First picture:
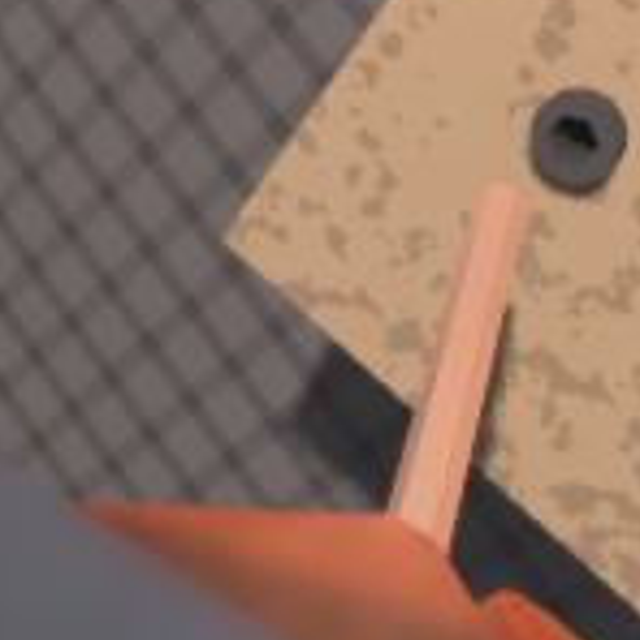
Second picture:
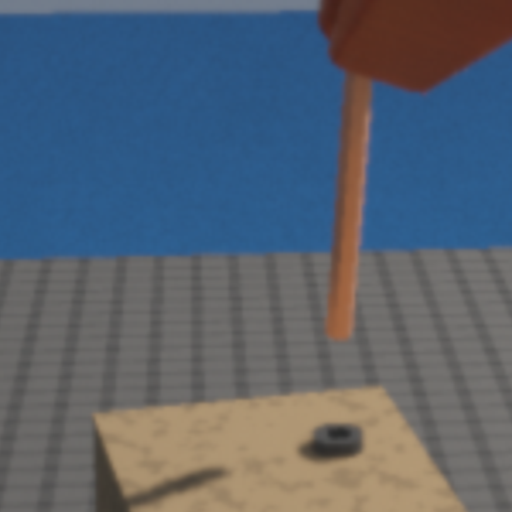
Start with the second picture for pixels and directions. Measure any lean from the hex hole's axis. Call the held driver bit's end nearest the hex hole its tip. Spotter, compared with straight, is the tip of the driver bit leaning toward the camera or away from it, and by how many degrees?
Away from the camera, 18°
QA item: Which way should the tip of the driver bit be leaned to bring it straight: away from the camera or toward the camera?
The tip should be leaned 18° toward the camera.
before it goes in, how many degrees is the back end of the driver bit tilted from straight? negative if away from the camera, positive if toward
+18°
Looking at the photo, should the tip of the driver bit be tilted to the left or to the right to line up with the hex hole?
To the right.
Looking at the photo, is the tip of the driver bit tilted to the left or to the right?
To the left.
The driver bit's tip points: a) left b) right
a
